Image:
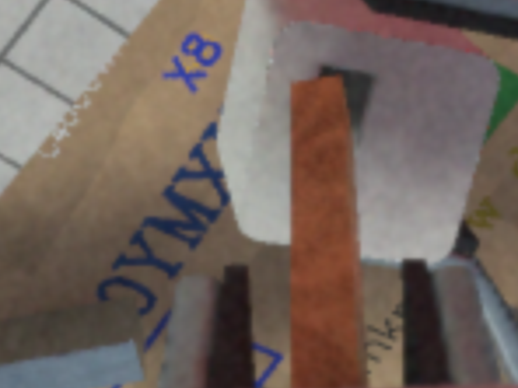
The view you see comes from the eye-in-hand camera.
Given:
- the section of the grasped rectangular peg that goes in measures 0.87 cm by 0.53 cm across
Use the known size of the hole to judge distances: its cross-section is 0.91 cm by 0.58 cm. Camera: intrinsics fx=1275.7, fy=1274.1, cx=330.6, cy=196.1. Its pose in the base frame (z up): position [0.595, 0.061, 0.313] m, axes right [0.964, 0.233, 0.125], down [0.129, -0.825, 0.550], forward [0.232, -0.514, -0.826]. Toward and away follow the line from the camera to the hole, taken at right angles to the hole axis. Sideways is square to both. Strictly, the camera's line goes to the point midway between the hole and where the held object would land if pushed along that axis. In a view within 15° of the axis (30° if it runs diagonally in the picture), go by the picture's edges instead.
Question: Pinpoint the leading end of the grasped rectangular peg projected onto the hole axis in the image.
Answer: (341, 117)

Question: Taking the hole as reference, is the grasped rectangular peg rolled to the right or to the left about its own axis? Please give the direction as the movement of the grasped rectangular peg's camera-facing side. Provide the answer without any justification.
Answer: left

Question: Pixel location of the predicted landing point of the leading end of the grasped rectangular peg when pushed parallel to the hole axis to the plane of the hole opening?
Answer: (319, 106)

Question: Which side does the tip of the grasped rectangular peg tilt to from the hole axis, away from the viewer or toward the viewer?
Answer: toward

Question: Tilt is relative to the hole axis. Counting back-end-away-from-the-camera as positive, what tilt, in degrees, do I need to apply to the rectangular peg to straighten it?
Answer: -14.0 degrees

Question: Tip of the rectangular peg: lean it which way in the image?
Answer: Left

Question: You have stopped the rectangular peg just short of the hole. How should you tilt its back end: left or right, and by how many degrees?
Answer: Right, 15.9°

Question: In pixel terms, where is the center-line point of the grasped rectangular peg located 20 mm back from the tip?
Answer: (326, 243)

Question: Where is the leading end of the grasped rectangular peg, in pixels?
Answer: (322, 112)

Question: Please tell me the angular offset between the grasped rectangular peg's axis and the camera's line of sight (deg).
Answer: 37.4

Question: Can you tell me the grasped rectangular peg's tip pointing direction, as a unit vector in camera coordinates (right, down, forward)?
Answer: [-0.03, -0.66, 0.75]

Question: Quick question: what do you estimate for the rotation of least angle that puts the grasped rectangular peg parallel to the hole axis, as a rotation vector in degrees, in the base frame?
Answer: [-21, 4, -1]

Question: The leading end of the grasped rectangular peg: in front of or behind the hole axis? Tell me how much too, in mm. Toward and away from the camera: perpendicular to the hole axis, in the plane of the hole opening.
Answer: 2 mm in front

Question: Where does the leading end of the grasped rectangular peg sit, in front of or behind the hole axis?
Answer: in front

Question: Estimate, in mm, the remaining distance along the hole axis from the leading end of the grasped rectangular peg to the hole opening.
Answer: 2 mm

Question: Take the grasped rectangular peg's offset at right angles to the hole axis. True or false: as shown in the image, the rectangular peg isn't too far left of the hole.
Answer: False

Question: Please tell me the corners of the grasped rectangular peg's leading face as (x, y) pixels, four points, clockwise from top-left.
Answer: (289, 82), (341, 75), (353, 140), (303, 147)

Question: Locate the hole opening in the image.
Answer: (338, 111)

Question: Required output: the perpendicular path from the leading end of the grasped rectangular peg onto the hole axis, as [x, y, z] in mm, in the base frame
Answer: [2.2, -0.3, 0.1]

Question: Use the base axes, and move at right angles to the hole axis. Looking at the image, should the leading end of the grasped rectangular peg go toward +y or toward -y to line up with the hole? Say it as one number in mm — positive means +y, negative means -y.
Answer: 0

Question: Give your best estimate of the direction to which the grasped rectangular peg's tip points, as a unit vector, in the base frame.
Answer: [0.06, 0.15, -0.99]

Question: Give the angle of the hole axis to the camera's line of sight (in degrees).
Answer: 20.5
